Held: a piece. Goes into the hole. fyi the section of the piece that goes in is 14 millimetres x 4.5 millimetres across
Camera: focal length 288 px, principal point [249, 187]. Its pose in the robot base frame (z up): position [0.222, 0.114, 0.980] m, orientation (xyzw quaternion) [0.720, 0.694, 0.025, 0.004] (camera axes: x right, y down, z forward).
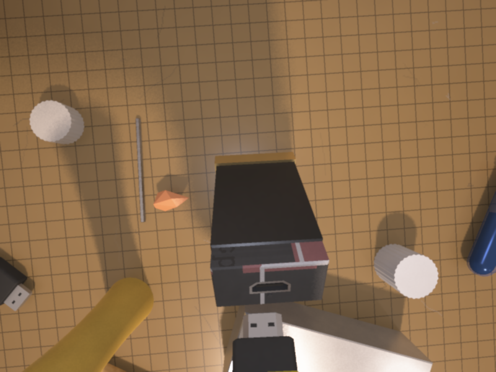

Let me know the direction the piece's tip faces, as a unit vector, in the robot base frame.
[-0.66, 0.03, -0.75]
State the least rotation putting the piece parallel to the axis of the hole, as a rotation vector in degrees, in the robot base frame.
[-2, -9, 1]
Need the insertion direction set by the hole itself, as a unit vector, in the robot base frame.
[-0.54, -0.01, -0.84]
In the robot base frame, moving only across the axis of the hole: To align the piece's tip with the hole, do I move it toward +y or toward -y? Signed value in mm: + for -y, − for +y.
-4.3
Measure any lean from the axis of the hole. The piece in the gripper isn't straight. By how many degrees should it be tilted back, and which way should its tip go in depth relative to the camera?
9°, tip away from the camera
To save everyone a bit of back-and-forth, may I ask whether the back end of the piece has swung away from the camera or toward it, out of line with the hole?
Away
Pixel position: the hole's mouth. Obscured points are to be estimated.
[270, 287]
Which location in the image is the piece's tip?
[262, 315]
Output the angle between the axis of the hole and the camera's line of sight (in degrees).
54
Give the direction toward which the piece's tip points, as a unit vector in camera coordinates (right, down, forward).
[-0.02, -0.69, 0.73]
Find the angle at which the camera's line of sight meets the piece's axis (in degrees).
67
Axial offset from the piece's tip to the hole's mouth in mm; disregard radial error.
11.8 mm
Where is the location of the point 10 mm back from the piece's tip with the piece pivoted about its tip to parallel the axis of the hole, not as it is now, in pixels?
[264, 342]
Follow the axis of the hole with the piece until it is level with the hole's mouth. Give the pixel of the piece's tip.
[259, 287]
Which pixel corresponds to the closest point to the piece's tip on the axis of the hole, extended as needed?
[273, 314]
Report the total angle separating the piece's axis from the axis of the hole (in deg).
9
